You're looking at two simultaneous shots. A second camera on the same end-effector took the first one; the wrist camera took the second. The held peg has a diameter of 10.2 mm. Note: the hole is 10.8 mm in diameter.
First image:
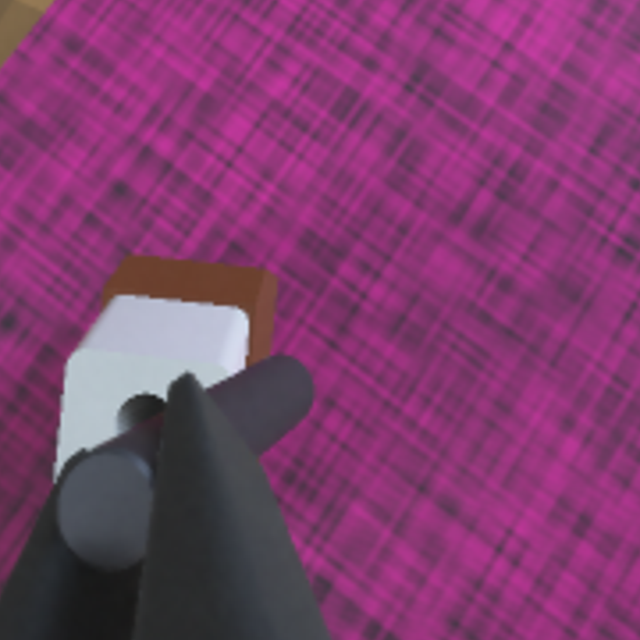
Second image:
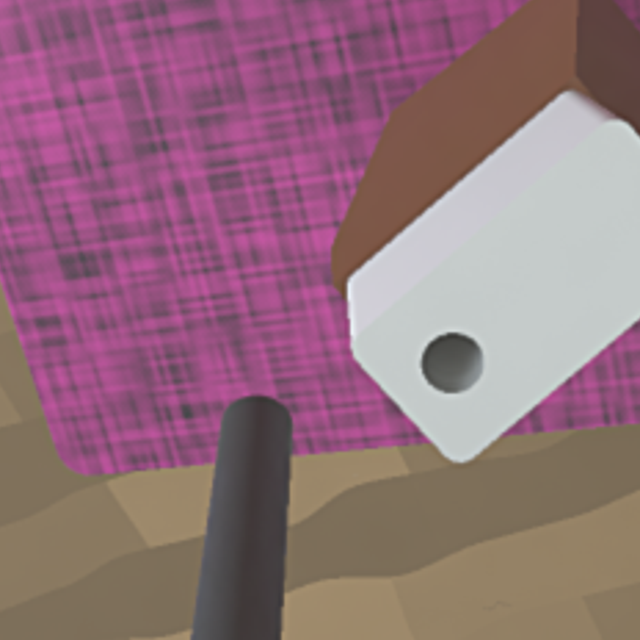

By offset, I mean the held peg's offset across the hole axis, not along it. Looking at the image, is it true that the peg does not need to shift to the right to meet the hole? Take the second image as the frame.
No

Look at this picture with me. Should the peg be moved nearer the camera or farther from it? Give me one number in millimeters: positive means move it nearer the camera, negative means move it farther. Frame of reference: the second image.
-7.3 mm

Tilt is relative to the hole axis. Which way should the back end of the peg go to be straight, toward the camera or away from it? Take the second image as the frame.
Toward the camera, by 14°.

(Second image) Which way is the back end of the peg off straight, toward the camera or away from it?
Away from the camera, by 14°.

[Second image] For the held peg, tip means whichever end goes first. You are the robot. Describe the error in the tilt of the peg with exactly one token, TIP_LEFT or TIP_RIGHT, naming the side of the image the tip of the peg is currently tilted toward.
TIP_RIGHT

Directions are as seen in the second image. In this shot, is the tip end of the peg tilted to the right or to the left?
It's tilted to the right.
